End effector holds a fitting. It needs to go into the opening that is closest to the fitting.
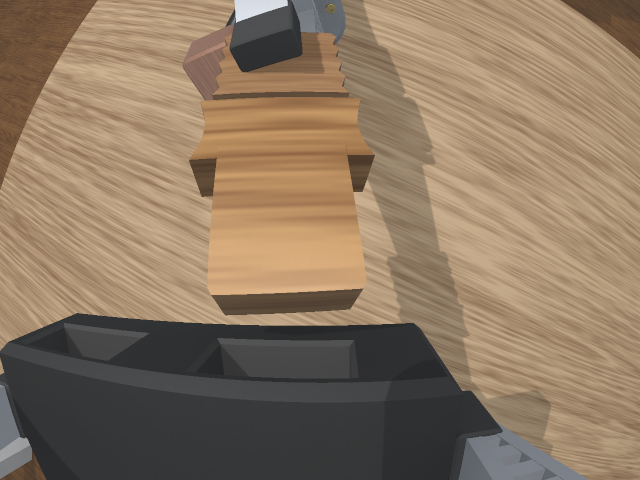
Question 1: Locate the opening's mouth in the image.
(276, 356)

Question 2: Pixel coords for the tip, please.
(287, 303)

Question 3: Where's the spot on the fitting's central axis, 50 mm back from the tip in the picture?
(280, 109)

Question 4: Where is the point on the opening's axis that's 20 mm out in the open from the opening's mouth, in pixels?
(270, 250)

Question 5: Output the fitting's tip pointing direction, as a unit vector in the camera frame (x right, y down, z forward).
[0.08, 0.89, -0.44]

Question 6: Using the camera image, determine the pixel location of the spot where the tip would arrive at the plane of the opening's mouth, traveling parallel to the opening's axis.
(290, 356)

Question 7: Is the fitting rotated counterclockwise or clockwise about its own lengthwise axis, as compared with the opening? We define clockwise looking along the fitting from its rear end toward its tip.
Counterclockwise

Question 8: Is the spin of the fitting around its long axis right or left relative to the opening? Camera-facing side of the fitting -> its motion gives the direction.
Right

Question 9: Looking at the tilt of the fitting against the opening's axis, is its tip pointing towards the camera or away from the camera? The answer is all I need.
Towards

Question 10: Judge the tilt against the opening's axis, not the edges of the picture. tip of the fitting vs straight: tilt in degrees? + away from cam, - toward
-31.1°

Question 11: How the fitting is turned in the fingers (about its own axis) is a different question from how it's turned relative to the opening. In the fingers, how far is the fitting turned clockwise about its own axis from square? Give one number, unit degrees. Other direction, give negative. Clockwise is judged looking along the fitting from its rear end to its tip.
-19.6
